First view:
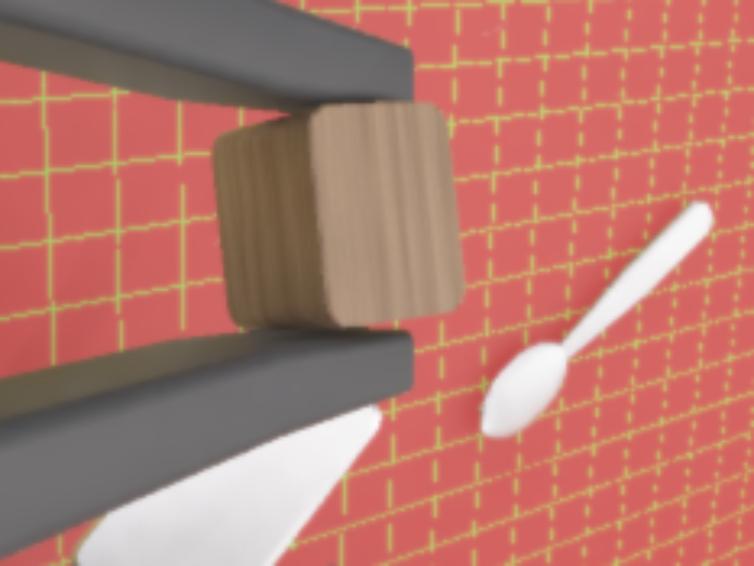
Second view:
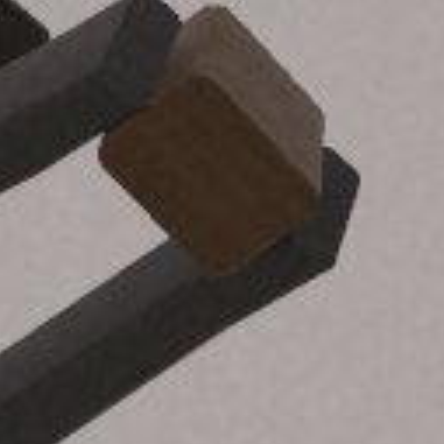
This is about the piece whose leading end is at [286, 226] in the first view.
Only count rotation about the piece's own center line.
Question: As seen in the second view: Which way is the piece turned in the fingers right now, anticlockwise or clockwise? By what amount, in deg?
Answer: Clockwise, 4°
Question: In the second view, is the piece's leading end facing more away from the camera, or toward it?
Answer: Toward
